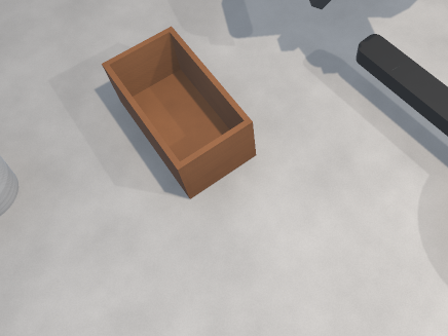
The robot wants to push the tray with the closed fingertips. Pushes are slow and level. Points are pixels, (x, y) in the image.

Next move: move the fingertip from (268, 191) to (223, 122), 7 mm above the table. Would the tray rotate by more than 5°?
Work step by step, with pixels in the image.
In the image, it goes mostly up.
The center of mass is at (181, 113). Projected to the push's height, it's at (184, 123).
The push's line passes right of the center of mass.
Pushing up, right of the center of mass, turns it counterclockwise.
Answer: Yes
